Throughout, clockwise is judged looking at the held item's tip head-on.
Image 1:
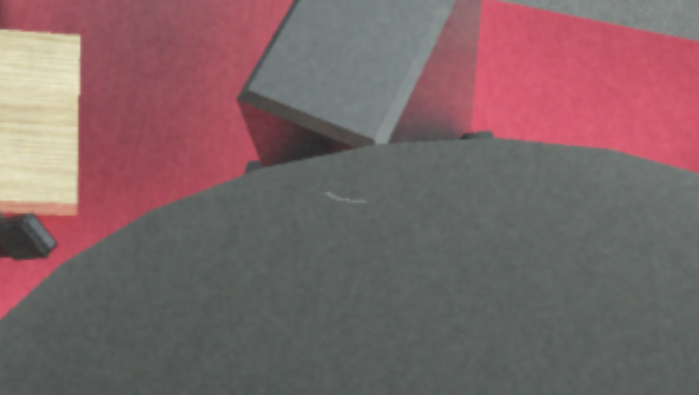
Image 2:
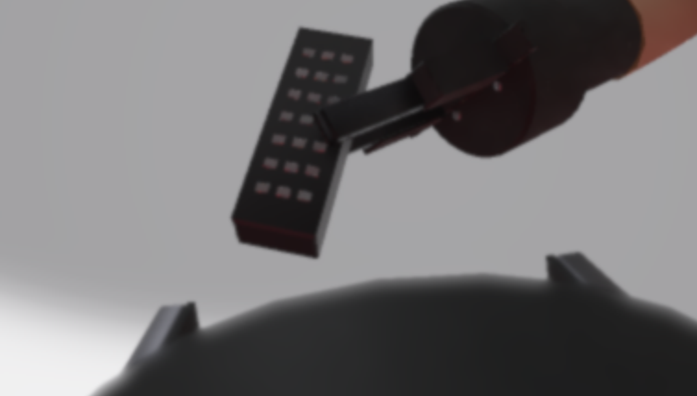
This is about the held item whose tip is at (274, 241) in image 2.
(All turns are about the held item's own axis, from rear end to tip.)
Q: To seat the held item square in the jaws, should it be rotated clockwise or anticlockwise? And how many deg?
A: Clockwise, 31°
